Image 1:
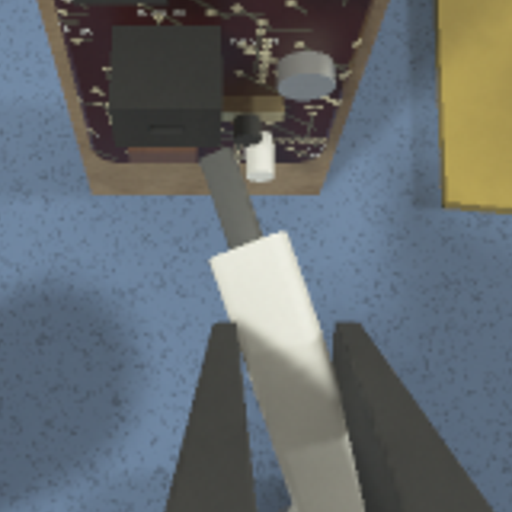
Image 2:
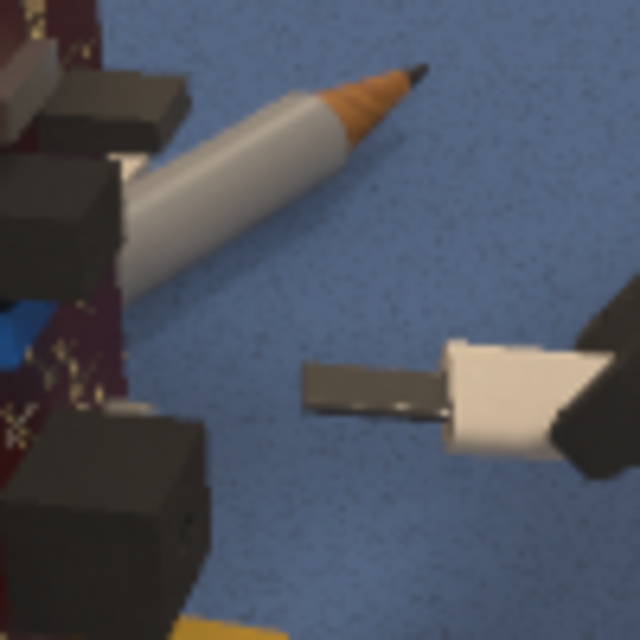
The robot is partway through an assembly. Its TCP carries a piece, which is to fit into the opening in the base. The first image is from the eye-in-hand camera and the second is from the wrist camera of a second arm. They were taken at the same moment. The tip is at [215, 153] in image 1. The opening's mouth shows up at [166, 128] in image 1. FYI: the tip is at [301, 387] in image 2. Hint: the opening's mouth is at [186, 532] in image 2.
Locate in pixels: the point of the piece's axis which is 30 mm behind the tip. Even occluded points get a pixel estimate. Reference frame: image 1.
[311, 430]
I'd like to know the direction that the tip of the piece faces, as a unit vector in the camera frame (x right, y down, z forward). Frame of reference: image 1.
[-0.31, -0.90, 0.29]
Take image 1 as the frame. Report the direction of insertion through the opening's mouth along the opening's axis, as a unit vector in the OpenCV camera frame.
[0.00, -0.89, 0.46]
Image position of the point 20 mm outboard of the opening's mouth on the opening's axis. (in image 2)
[457, 558]
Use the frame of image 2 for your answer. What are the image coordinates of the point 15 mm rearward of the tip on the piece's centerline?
[504, 402]
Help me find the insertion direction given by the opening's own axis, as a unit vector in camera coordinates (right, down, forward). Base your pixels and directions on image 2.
[-0.98, -0.09, 0.19]
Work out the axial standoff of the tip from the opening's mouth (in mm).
8 mm
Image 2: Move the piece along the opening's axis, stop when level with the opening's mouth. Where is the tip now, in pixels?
[199, 378]
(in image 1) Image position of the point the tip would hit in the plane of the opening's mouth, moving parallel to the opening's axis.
[214, 92]
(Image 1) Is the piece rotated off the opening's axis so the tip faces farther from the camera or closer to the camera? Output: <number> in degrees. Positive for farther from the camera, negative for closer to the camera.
-10
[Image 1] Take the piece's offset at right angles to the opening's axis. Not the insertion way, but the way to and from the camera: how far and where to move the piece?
10 mm farther from the camera
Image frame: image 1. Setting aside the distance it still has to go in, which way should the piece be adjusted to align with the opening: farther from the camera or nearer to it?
Farther
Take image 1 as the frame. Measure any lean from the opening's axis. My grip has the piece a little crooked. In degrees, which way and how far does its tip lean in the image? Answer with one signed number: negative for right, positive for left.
18°
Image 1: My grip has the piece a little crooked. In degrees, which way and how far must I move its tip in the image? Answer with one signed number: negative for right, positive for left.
-18°
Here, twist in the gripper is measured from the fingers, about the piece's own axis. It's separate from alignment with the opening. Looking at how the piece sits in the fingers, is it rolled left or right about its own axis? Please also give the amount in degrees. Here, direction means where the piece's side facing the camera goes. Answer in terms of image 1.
Unclear from this view: somewhere between 28° left and 6° right. A closer look or another angle would help.
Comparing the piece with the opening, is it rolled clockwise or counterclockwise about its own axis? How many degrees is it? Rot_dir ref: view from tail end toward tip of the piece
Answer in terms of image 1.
Can't tell exactly from this view: probably between 21° counterclockwise and 54° counterclockwise. I'd look again from closer, or from another side.
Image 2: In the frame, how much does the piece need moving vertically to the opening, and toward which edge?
11 mm, toward the bottom edge
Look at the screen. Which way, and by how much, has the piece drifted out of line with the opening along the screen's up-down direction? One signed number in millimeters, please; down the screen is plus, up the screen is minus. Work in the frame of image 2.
-11 mm
